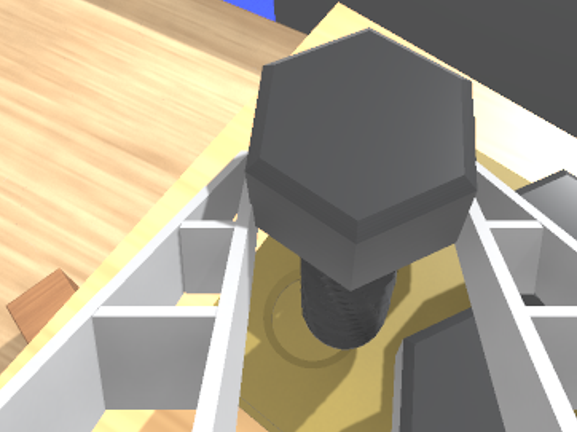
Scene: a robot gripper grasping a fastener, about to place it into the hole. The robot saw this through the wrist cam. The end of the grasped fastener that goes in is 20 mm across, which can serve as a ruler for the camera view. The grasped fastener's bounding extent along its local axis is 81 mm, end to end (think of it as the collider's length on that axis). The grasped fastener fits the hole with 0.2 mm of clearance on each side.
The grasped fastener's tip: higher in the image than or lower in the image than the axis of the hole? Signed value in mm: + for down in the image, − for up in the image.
0.6

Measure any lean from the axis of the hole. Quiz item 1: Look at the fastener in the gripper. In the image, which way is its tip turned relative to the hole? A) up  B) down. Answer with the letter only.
B

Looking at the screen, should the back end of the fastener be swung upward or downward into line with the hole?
downward

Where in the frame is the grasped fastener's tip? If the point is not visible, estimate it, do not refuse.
(344, 307)

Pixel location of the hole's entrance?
(313, 315)

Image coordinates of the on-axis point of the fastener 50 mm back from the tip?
(354, 214)

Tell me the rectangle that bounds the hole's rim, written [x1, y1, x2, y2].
[271, 274, 354, 359]

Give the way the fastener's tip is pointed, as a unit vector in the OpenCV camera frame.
[0.00, 0.59, 0.81]

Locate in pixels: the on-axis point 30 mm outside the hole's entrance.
(312, 280)

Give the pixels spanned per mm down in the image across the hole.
4.2

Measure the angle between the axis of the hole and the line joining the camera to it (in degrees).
14 deg

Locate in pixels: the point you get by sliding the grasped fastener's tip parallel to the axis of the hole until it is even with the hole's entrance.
(342, 317)
